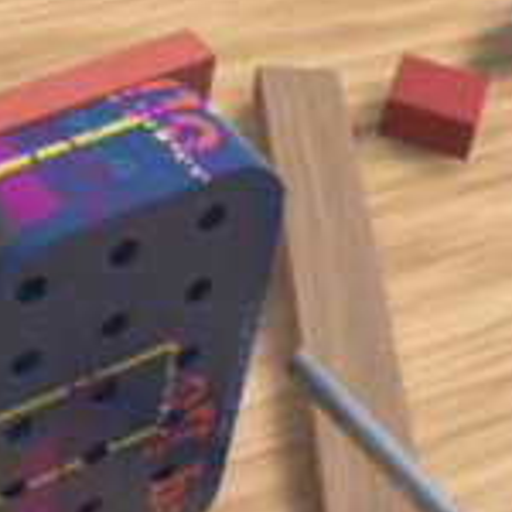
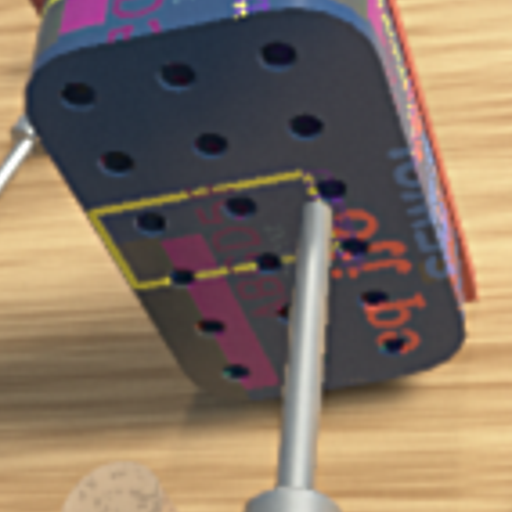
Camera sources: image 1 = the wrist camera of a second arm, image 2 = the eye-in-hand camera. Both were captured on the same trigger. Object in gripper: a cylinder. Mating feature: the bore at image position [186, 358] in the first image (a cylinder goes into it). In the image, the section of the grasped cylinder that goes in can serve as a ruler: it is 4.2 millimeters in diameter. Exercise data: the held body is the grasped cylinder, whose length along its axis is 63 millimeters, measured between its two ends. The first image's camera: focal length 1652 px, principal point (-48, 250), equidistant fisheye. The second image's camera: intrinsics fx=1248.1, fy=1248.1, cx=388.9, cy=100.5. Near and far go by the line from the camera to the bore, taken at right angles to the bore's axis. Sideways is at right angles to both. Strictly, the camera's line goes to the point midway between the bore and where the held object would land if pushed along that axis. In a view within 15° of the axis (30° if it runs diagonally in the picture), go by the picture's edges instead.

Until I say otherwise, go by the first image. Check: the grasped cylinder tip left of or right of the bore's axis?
Right
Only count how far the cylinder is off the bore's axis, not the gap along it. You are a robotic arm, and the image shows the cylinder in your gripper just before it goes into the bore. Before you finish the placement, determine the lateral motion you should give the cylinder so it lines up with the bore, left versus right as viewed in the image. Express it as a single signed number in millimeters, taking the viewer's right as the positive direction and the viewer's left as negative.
-11.4 mm
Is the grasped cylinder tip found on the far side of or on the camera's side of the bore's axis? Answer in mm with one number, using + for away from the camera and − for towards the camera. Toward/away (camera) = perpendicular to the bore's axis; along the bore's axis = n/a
-13.4
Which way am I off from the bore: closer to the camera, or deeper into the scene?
Closer to the camera.
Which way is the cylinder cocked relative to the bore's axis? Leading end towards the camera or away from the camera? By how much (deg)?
Away, 6°
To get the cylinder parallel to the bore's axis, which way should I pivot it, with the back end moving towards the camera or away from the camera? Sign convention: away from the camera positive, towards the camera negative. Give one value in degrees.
6
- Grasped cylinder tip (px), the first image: (296, 360)
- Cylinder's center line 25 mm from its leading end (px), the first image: (410, 480)
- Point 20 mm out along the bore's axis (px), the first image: (265, 452)
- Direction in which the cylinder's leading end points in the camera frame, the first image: [-0.46, -0.56, 0.69]
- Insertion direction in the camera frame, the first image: [-0.49, -0.63, 0.61]
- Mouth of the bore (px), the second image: (331, 191)
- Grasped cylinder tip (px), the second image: (316, 213)
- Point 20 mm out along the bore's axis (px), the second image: (333, 299)
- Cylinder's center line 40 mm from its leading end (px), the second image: (295, 482)
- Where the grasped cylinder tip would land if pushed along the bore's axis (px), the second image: (315, 109)
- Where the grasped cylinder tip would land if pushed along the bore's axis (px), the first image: (214, 271)
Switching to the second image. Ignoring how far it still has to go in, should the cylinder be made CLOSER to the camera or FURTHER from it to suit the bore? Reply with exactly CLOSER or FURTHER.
FURTHER
